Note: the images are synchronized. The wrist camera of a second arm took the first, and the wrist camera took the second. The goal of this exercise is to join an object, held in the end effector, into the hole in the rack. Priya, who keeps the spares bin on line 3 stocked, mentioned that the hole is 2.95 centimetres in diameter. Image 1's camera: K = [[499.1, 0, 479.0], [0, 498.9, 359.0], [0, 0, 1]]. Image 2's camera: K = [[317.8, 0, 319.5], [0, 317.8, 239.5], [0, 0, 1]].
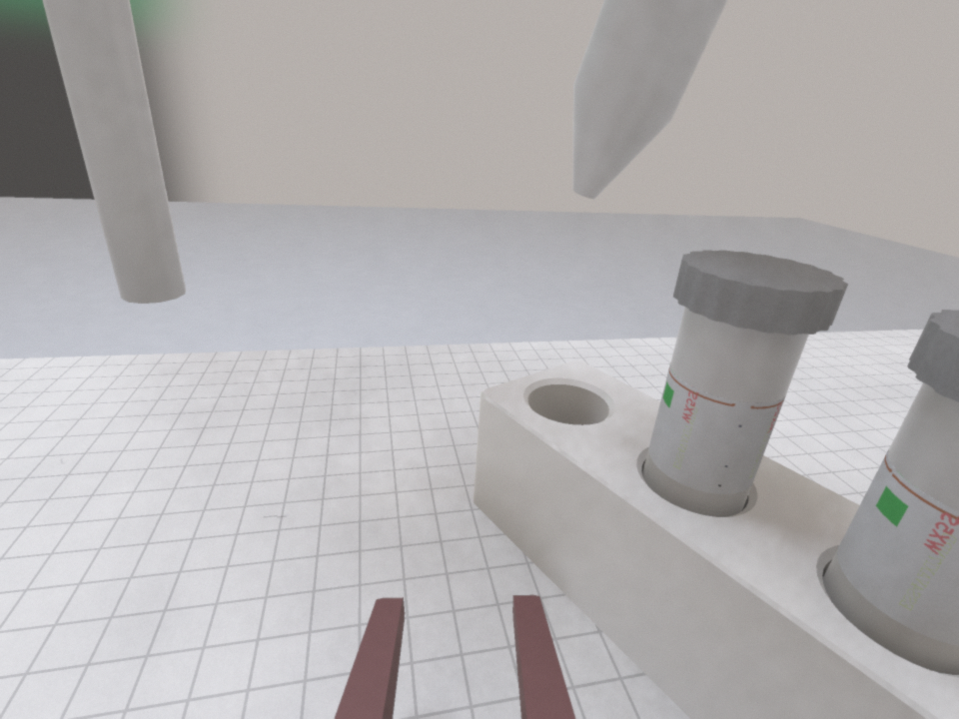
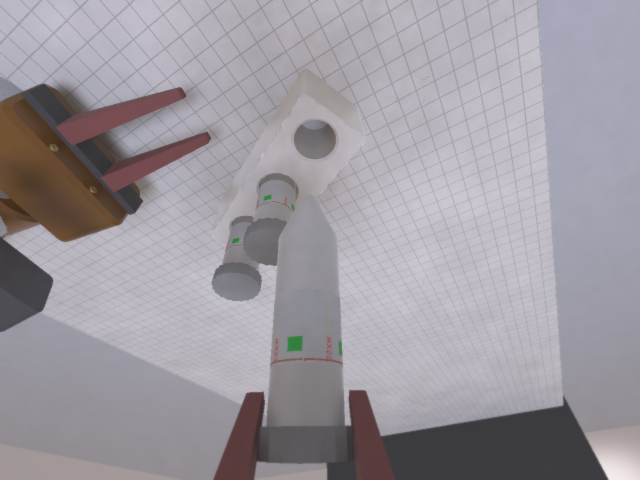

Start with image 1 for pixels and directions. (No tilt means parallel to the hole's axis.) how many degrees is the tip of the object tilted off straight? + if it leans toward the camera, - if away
-1.9°
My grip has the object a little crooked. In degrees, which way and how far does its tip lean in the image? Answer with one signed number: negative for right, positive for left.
15.0°
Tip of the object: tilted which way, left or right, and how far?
15.0° to the left
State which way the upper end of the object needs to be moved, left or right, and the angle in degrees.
Left, 15.0 degrees
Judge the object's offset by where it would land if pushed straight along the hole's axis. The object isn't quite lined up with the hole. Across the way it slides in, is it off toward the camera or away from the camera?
toward
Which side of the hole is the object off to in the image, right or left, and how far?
Left, 5.2 mm
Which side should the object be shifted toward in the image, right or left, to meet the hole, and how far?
Right, 5.2 mm
